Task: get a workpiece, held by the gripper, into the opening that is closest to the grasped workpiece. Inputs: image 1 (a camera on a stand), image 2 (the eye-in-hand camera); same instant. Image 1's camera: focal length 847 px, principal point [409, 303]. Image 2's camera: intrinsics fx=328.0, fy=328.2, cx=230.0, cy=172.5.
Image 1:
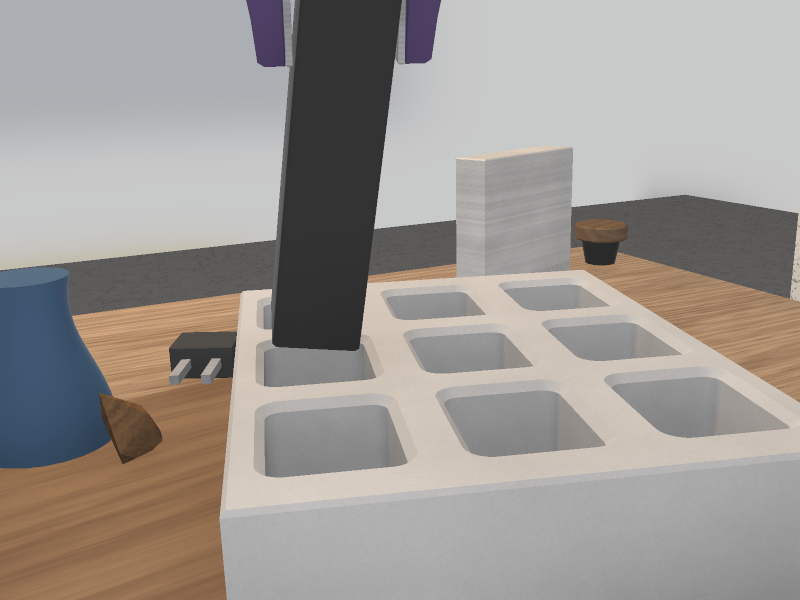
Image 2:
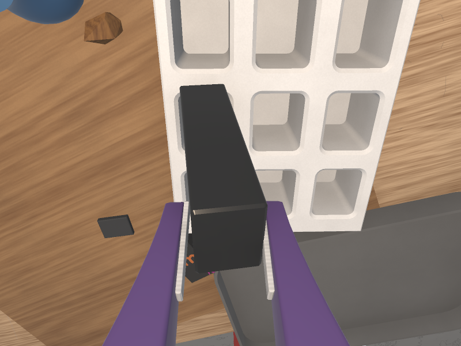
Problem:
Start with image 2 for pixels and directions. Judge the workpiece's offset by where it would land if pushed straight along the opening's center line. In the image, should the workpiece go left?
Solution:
No
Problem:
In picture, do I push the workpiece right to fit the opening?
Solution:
Yes
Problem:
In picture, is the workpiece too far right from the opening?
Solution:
No
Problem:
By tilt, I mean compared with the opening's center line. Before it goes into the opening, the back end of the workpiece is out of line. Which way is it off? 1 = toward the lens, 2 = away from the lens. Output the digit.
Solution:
2
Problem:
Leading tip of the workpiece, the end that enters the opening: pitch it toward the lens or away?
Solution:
Away
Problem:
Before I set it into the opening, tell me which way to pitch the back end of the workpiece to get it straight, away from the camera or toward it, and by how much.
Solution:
Toward the camera by 6°
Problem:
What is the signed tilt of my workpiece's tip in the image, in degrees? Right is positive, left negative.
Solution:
-9°
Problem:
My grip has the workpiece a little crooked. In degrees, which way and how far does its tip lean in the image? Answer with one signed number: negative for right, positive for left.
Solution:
9°
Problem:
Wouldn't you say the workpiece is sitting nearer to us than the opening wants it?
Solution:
Yes
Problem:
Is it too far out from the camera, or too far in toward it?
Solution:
Too far in toward the camera, 10 mm.
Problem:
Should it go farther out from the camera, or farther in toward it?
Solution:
Farther out from the camera, 10 mm.
